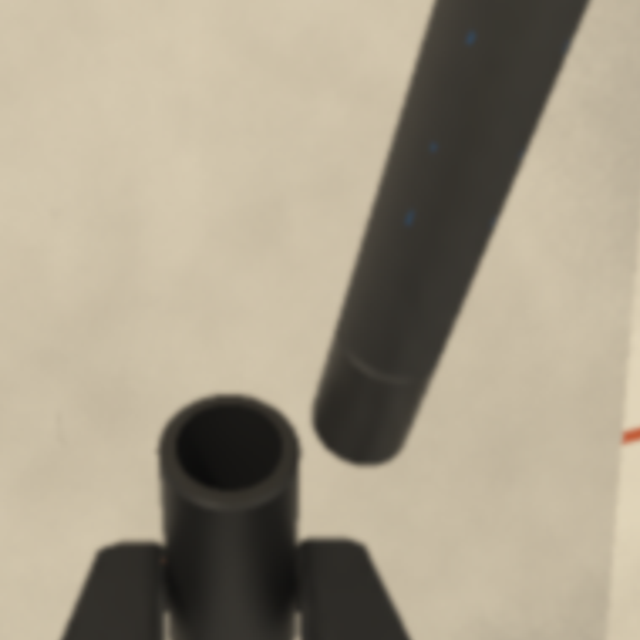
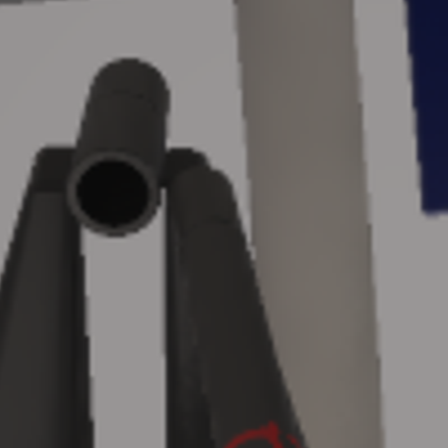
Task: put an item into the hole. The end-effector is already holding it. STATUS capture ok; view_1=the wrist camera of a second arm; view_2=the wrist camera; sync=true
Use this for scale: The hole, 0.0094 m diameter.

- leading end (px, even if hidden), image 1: (357, 426)
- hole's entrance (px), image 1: (228, 445)
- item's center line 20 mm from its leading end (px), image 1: (407, 285)
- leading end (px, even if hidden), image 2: (200, 190)
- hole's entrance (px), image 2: (113, 193)
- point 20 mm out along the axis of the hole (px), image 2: (103, 252)
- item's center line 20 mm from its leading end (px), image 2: (219, 276)
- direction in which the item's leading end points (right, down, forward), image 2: [-0.22, -0.60, 0.77]
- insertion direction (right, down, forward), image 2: [-0.11, -0.44, 0.89]
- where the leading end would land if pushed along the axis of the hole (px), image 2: (200, 188)
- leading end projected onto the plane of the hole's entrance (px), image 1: (356, 433)
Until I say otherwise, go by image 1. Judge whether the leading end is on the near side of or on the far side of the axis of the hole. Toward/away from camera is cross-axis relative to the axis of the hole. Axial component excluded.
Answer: far side
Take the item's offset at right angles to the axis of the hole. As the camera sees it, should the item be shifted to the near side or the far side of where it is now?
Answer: the near side
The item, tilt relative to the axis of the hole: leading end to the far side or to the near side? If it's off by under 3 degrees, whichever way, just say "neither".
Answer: far side
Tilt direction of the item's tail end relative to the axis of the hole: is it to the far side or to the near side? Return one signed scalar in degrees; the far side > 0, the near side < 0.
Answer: -10.0
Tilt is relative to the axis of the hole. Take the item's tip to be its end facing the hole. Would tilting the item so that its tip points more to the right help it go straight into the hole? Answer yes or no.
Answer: yes
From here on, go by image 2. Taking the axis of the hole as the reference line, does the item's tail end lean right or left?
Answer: right
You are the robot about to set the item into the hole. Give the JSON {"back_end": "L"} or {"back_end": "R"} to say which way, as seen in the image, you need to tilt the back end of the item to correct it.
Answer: {"back_end": "L"}
